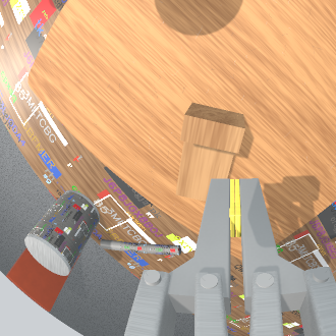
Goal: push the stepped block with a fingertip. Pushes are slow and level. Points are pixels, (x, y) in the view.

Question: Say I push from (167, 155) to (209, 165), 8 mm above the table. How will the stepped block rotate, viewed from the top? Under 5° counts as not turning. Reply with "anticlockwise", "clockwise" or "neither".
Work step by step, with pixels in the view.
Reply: In the view, it goes mostly right.
The center of mass is at (209, 146).
The push's line passes below the center of mass.
Pushing right, below the center of mass, turns it counterclockwise.
Answer: anticlockwise
